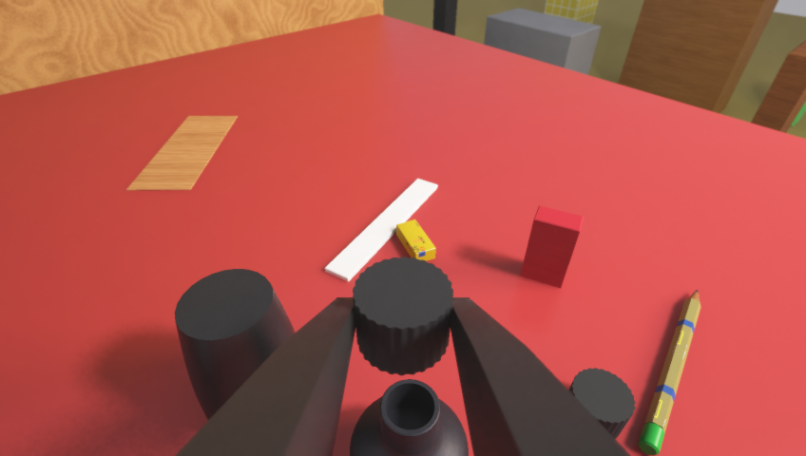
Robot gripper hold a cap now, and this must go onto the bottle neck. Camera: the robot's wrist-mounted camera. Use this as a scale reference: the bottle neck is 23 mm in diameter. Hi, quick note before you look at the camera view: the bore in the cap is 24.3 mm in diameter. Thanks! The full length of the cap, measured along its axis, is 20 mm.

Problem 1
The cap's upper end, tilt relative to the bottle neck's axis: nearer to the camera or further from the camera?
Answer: Further
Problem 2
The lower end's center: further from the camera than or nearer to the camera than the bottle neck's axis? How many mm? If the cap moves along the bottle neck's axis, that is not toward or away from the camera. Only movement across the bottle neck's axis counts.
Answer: Nearer, 1.1 mm
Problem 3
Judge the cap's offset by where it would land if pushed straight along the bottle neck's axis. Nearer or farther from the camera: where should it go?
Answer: farther
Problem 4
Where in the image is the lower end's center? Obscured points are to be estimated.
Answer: (403, 335)
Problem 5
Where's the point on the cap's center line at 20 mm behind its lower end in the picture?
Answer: (403, 290)
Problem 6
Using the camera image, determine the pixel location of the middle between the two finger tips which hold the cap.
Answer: (403, 303)
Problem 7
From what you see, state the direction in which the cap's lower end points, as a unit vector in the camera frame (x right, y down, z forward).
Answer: [0.00, 0.80, 0.60]
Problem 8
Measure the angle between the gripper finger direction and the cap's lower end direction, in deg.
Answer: 64 deg
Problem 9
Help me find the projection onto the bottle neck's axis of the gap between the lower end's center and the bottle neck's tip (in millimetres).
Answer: 44.3 mm
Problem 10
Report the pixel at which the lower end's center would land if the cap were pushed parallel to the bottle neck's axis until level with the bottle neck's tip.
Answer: (402, 408)
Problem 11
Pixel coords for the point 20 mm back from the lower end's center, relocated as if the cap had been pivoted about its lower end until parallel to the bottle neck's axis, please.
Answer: (403, 292)
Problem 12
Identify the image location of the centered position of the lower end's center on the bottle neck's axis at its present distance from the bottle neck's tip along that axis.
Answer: (411, 333)
